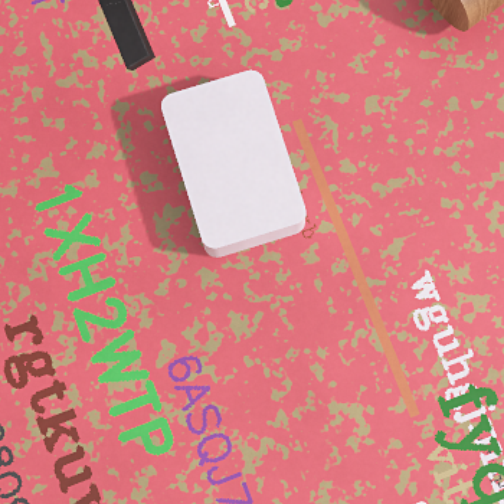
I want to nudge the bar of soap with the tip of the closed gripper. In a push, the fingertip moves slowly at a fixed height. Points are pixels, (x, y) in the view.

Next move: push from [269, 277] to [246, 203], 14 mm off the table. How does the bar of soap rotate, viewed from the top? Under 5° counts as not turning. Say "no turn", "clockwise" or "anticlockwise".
no turn
